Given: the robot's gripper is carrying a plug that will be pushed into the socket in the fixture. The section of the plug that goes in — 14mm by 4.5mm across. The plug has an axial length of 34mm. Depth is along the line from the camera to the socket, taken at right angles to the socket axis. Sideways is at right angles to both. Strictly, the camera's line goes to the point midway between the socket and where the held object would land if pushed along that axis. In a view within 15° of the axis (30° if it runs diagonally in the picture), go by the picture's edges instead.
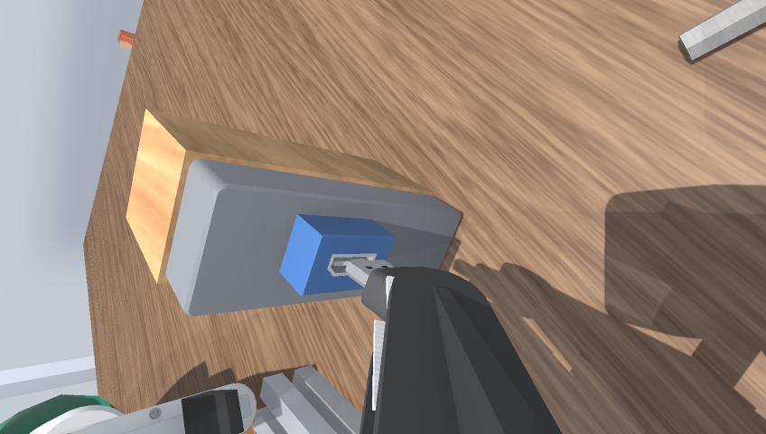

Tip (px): [363, 267]
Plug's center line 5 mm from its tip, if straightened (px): [375, 277]
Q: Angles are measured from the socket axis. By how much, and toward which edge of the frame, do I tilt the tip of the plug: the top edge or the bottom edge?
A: 4° toward the top edge
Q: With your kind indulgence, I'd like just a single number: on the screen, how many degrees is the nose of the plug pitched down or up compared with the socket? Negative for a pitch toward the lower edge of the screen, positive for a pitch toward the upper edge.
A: -4°
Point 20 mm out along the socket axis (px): [399, 306]
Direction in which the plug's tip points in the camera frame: [-0.69, -0.38, 0.62]
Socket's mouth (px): [352, 264]
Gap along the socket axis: 3.4 mm
